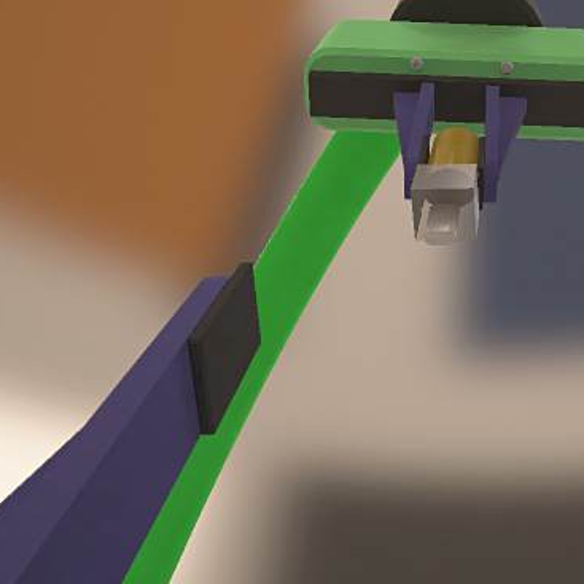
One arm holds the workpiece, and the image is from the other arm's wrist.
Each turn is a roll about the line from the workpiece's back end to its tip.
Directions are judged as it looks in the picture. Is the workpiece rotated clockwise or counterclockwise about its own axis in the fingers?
counterclockwise
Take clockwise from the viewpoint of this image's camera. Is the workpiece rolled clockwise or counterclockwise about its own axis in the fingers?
counterclockwise
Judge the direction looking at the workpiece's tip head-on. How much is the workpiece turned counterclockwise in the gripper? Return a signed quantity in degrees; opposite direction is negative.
5
